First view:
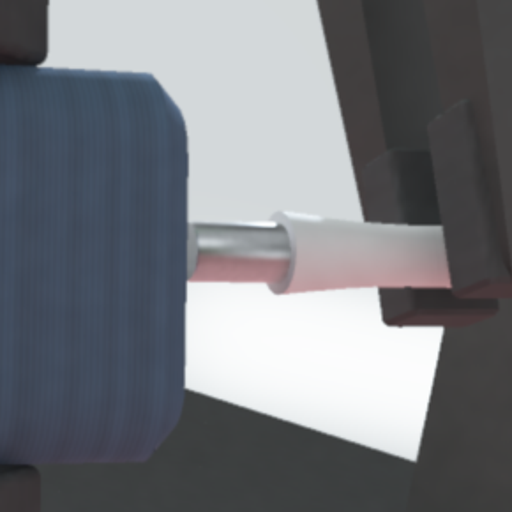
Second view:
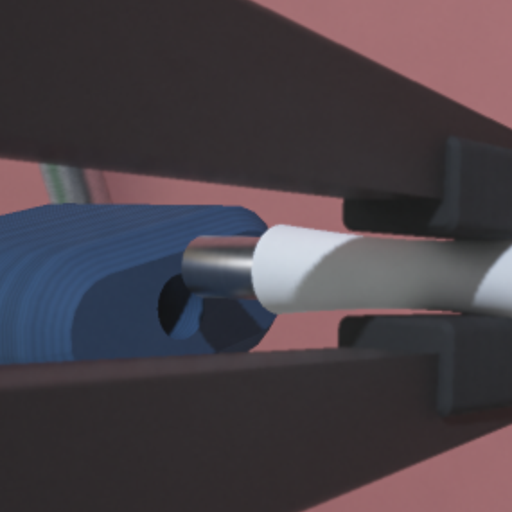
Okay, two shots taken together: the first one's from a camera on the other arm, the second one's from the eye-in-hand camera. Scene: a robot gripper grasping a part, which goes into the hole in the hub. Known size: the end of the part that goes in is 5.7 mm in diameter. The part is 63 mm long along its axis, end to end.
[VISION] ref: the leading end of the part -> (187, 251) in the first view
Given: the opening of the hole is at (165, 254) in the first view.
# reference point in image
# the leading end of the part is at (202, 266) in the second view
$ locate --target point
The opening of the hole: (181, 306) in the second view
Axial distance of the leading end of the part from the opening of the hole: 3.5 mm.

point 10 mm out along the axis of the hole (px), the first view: (271, 256)
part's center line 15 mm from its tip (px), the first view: (336, 254)
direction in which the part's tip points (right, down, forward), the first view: [-0.97, -0.02, -0.23]
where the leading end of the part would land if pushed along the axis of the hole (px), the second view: (172, 265)
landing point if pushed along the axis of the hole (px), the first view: (150, 250)
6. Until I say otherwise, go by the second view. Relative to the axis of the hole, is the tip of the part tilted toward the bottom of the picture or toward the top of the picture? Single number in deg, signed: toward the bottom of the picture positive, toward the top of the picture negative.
0.0
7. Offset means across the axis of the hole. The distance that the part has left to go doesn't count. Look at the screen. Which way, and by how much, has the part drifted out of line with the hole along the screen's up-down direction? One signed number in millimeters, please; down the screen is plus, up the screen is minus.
-3.8 mm
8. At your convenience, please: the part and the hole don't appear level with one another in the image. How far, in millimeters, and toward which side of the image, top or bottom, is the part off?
Toward the top, 3.8 mm
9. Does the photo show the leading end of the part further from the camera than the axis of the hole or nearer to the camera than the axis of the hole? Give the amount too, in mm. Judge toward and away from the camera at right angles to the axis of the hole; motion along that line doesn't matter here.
1.5 mm nearer
